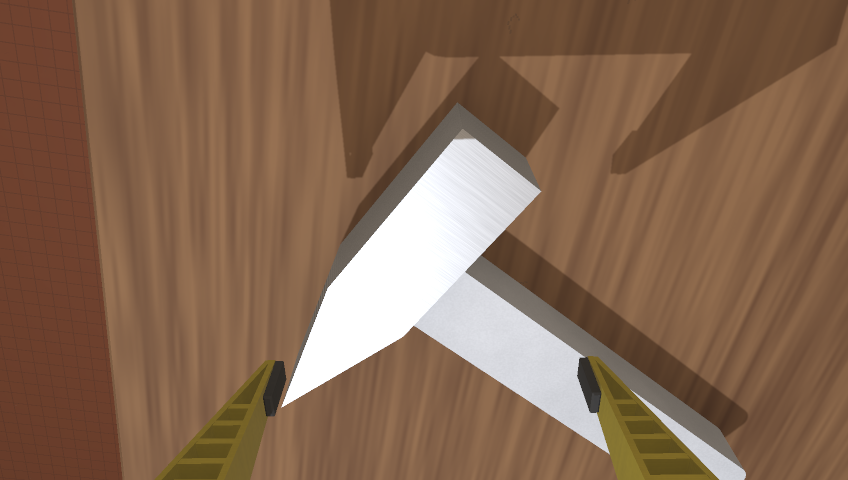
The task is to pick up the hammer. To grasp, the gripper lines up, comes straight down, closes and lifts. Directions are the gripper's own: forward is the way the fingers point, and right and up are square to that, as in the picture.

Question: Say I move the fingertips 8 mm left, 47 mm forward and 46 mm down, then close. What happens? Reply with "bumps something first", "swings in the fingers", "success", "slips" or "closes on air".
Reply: bumps something first

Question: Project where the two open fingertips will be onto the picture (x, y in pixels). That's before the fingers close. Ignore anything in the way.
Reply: (305, 386) and (518, 384)

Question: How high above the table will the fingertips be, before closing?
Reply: 19 mm

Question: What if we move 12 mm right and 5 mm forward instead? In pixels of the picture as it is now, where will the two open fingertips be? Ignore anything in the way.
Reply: (331, 357) and (616, 353)

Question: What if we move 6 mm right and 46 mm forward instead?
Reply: (329, 284) and (564, 281)
